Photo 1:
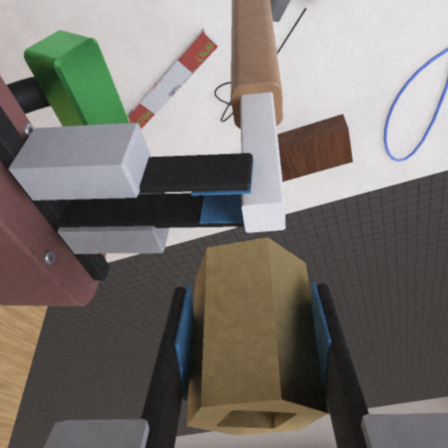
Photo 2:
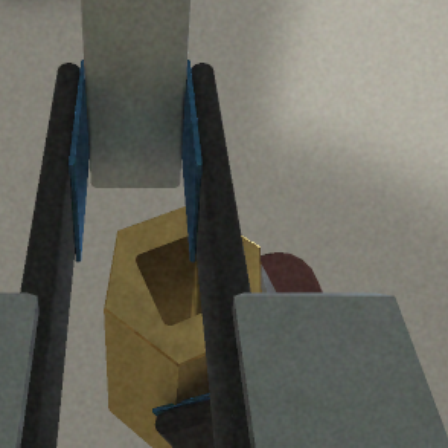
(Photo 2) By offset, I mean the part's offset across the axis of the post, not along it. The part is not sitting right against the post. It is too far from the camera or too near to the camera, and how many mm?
Too near to the camera, by 3.9 mm.

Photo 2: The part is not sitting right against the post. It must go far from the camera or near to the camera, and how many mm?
Far from the camera, by 3.9 mm.

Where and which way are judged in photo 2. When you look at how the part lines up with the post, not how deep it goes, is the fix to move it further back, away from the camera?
Yes

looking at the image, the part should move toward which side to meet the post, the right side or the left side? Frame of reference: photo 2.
the left side

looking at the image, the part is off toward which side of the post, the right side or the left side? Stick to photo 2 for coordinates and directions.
the right side
